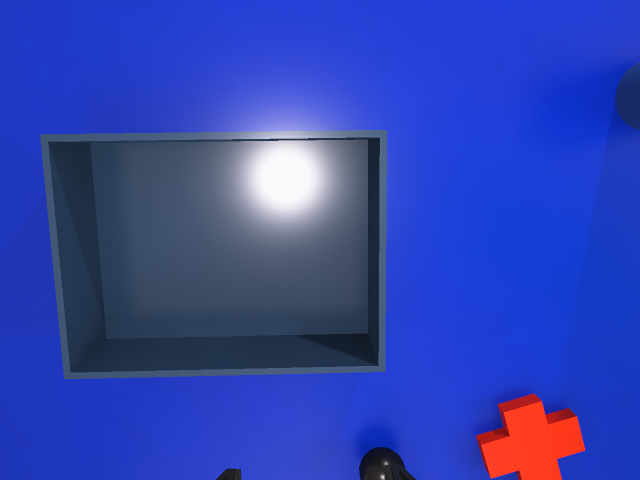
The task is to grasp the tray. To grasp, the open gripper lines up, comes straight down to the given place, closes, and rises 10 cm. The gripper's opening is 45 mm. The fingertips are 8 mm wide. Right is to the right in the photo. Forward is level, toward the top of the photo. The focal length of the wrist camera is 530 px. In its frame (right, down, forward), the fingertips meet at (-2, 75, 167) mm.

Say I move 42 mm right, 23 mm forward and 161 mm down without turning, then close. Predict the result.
It's held firmly, and lifts cleanly.
